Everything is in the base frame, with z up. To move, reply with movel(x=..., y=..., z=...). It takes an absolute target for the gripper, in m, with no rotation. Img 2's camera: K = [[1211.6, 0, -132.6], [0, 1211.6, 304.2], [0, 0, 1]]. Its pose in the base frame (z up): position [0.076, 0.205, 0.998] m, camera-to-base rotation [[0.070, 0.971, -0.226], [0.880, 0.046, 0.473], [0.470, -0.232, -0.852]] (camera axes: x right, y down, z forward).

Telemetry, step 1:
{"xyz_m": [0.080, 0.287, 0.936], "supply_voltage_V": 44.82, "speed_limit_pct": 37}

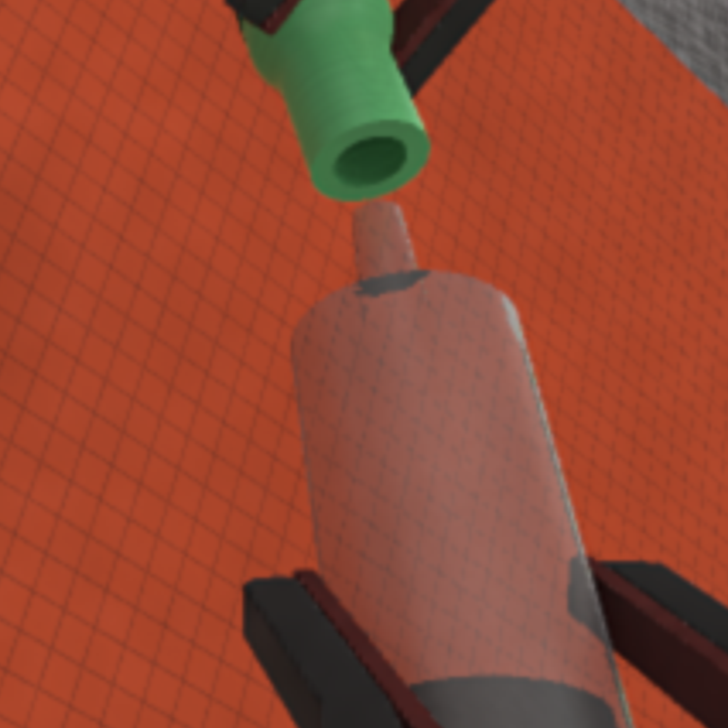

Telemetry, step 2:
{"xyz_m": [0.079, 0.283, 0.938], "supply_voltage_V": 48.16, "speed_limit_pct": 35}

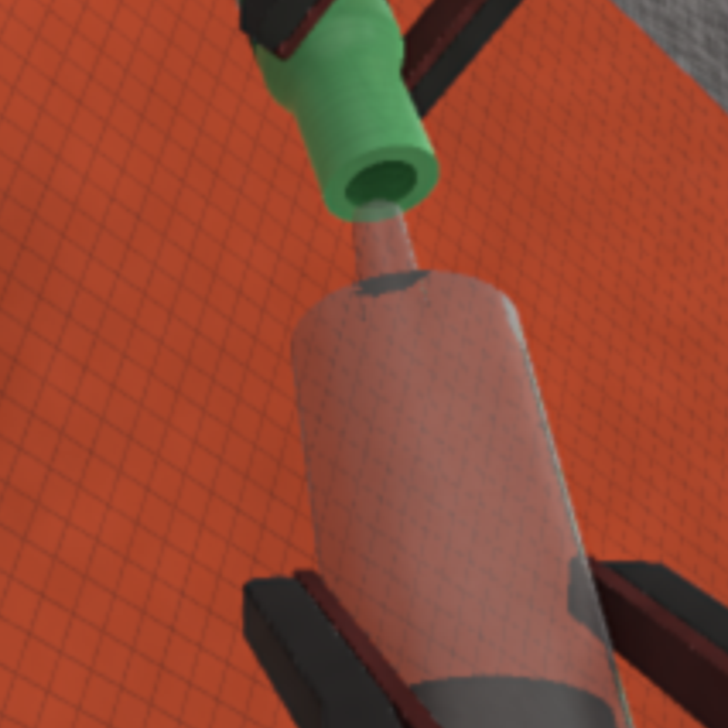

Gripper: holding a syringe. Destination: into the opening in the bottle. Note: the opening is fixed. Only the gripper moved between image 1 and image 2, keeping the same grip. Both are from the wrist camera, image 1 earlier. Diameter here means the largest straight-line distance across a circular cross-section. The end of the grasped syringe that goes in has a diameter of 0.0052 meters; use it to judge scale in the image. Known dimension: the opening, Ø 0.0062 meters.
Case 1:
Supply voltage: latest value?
48.16 V
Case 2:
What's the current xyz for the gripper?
[0.079, 0.283, 0.938]
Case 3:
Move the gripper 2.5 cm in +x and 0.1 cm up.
movel(x=0.104, y=0.283, z=0.939)
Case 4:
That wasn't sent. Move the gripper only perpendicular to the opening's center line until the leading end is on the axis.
movel(x=0.079, y=0.284, z=0.939)
